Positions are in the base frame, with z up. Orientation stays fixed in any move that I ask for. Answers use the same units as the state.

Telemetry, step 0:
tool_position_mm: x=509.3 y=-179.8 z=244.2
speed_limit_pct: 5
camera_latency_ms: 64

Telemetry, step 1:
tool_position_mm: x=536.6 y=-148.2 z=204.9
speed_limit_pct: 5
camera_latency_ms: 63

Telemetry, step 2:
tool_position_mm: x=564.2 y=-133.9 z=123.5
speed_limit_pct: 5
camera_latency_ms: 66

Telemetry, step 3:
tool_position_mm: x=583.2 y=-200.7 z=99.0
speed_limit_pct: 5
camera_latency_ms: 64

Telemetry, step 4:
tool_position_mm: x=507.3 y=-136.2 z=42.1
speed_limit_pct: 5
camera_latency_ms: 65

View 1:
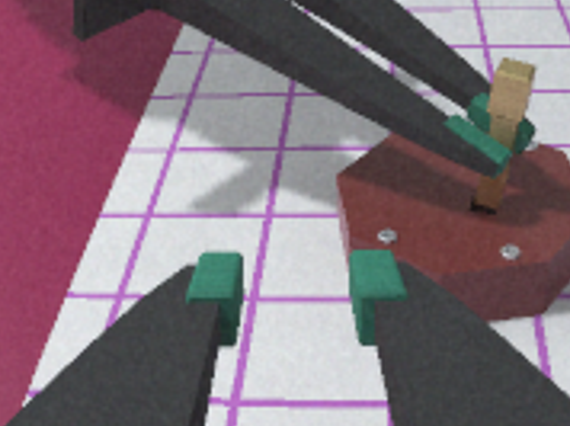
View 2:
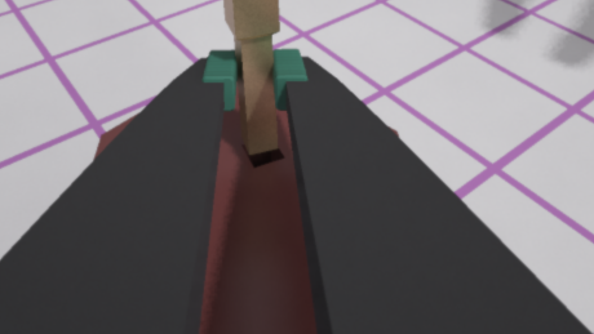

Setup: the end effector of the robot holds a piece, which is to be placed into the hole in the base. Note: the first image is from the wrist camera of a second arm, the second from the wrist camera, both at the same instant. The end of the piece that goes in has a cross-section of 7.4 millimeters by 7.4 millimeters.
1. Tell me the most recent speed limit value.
5%
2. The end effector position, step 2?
x=564.2 y=-133.9 z=123.5
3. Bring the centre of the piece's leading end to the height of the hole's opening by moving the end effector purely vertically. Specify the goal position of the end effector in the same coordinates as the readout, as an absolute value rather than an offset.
x=507.3 y=-136.2 z=40.0
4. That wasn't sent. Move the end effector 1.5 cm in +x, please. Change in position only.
x=15.0 y=0.0 z=0.0
